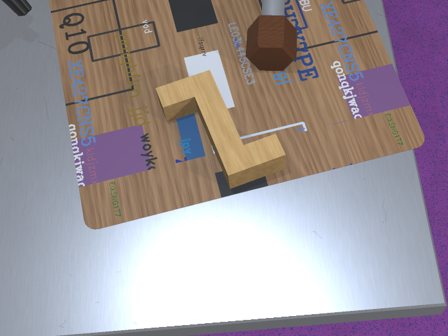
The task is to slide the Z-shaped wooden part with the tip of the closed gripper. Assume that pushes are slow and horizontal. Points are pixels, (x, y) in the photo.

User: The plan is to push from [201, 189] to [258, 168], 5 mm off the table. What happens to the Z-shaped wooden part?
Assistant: It slides, and turns counterclockwise by about 25° (seen from above).
